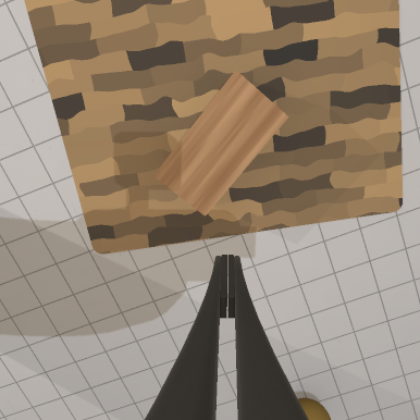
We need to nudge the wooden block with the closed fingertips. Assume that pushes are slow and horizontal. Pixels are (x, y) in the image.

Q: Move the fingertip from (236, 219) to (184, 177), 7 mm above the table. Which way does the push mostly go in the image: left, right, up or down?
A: left

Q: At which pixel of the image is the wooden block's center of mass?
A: (220, 144)

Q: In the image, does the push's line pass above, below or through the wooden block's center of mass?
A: Below it

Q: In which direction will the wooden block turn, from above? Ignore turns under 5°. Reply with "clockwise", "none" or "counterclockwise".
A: clockwise
